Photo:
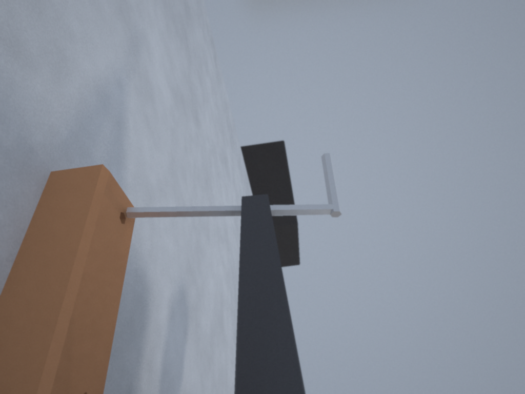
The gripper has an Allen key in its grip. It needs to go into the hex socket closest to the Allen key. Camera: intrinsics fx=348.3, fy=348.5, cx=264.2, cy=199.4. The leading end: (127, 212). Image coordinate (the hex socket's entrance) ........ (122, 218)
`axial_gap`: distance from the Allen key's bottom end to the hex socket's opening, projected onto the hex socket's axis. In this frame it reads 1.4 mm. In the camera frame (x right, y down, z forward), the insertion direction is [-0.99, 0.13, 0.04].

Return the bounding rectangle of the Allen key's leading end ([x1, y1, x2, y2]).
[125, 207, 129, 217]
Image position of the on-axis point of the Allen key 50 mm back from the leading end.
(269, 210)
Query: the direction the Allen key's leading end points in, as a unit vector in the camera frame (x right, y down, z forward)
[-1.00, 0.02, 0.00]
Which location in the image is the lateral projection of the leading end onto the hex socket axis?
(126, 217)
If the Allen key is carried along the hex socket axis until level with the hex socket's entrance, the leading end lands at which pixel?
(123, 213)
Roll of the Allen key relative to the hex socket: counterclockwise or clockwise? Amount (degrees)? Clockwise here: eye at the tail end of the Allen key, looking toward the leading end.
Can't tell exactly from this view: probably between 4° clockwise and 36° counterclockwise. A closer look or another angle would help.
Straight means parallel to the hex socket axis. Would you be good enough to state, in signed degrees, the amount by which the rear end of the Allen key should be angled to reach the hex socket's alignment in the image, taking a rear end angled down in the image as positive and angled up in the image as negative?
-7°
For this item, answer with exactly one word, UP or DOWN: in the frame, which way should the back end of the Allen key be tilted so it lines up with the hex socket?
UP
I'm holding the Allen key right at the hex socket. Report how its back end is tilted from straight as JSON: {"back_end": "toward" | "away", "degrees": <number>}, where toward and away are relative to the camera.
{"back_end": "away", "degrees": 2}
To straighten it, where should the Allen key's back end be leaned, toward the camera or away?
It should be leaned toward the camera.
